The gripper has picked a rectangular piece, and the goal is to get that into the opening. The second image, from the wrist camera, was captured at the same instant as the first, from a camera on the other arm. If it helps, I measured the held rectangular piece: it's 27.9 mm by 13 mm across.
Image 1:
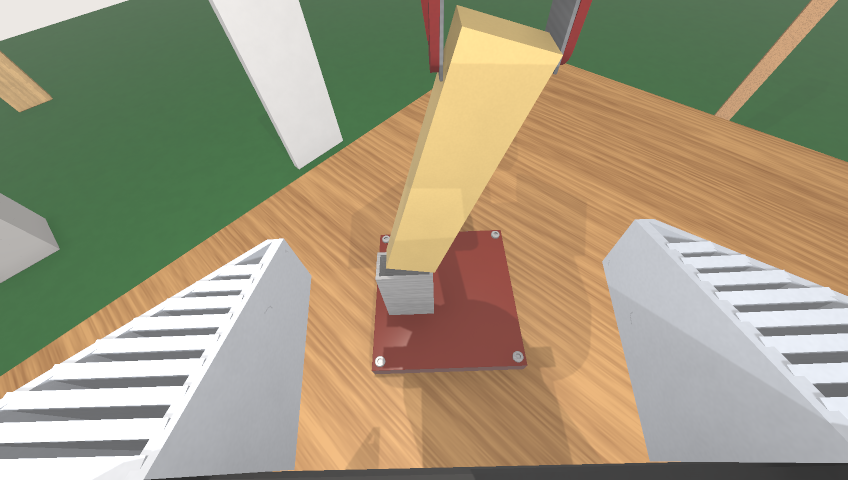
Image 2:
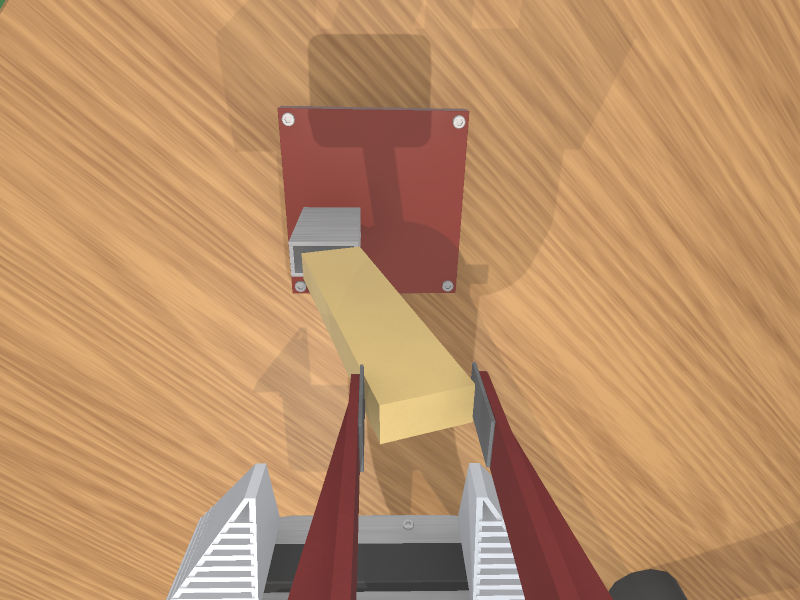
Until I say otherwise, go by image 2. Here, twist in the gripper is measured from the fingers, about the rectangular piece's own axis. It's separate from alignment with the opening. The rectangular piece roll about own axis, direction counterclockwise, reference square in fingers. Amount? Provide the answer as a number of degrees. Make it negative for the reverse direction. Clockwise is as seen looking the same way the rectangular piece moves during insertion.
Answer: 0
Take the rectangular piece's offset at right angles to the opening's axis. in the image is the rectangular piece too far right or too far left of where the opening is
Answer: too far right
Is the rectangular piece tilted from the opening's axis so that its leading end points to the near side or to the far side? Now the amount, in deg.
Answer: far side, 5°
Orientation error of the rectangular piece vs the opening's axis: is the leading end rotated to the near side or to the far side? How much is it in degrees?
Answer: far side, 5°
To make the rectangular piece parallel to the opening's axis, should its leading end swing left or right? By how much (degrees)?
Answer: right, 16°
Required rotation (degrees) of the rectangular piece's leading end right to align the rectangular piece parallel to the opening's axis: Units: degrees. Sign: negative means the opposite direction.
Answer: 16
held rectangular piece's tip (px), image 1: (410, 260)
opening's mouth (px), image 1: (404, 264)
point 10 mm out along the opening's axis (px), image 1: (402, 255)
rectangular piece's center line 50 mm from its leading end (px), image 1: (434, 204)
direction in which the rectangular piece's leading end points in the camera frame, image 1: [-0.25, 0.55, 0.79]
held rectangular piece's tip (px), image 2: (331, 262)
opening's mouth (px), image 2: (324, 259)
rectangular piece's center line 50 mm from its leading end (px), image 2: (359, 306)
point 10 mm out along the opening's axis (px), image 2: (322, 267)
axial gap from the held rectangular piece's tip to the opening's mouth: 4 mm
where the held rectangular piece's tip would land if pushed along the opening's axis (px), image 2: (332, 259)
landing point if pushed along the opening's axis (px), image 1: (411, 264)
